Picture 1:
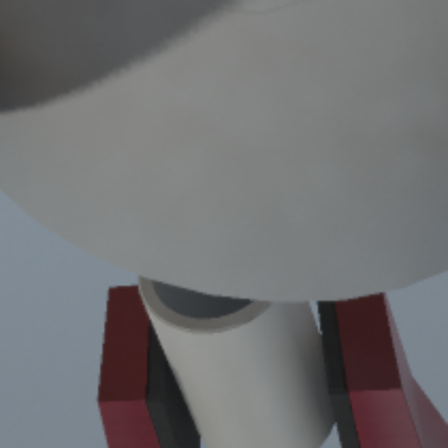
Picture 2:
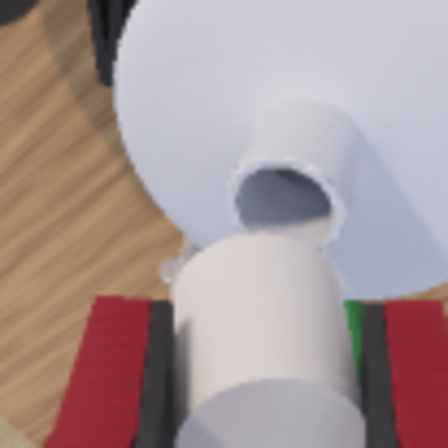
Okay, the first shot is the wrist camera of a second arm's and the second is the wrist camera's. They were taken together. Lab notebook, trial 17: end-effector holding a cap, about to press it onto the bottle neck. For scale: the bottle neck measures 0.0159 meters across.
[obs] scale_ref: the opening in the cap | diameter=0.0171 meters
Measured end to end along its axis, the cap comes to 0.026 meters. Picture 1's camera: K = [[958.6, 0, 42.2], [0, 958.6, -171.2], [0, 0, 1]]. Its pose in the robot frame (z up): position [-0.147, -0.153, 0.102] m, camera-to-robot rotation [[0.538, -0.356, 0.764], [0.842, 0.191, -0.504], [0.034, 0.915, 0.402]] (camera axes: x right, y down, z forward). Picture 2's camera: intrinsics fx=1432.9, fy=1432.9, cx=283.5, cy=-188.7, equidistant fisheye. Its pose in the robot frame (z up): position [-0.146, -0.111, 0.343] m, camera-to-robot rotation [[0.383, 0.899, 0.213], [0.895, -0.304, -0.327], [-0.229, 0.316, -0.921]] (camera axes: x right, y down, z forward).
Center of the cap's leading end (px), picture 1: [212, 262]
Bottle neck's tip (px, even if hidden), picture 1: [219, 212]
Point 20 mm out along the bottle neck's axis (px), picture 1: [209, 327]
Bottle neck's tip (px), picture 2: [284, 208]
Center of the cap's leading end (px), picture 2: [256, 300]
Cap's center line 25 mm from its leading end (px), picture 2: [271, 439]
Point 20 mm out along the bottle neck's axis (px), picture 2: [241, 300]
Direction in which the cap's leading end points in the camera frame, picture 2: [-0.08, -0.33, 0.94]
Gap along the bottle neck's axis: 14 mm
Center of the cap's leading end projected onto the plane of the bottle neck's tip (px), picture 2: [283, 238]
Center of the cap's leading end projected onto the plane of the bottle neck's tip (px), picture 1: [218, 184]
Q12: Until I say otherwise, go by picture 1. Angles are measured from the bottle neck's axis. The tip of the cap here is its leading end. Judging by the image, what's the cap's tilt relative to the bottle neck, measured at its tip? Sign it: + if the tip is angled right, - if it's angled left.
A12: -19°
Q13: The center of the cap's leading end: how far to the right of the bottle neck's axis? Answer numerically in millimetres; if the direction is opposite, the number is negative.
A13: 0
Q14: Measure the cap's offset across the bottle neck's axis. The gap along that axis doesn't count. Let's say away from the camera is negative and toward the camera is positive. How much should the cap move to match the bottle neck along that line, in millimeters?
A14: +5 mm
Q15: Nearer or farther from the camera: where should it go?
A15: nearer
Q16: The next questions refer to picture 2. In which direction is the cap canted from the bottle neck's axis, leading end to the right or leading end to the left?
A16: Left
